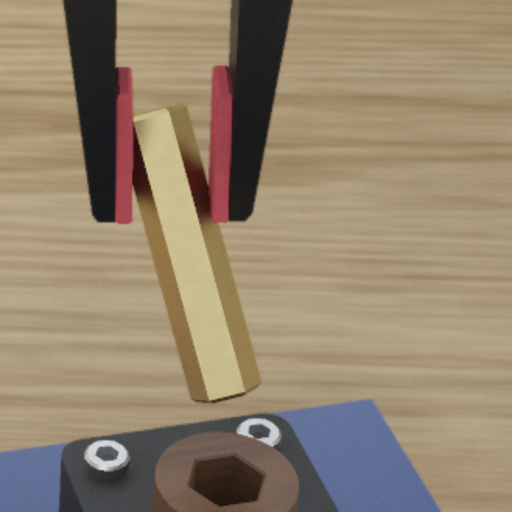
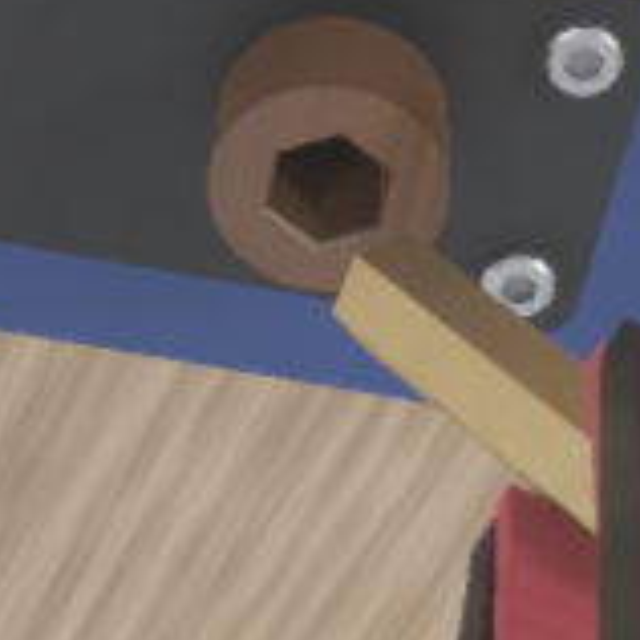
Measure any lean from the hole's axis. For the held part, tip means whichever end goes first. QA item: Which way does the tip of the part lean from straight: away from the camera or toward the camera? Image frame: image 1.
The tip leans 28° toward the camera.

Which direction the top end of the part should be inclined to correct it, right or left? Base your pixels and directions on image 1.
It should be inclined to the right.

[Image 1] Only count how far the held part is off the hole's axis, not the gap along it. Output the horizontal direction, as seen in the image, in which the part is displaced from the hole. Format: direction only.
left

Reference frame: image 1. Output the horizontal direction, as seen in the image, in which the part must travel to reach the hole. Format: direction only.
right

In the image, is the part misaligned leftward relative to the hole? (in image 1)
Yes

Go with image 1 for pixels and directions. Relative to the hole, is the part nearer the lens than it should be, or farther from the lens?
Farther

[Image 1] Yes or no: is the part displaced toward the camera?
No

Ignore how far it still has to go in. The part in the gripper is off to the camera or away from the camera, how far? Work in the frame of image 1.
Away from the camera, 4.3 mm.
